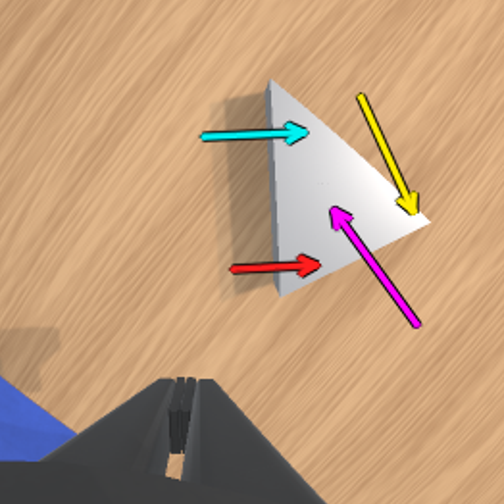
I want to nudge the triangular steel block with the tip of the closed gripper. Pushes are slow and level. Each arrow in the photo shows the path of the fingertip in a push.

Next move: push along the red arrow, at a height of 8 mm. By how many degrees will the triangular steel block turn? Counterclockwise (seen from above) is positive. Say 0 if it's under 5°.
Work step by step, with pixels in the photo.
The push goes from (233, 269) to (316, 264).
In the photo, it goes mostly right.
The center of mass is at (323, 198).
The push's line passes below the center of mass.
Pushing right, below the center of mass, turns it counterclockwise.
Answer: 36
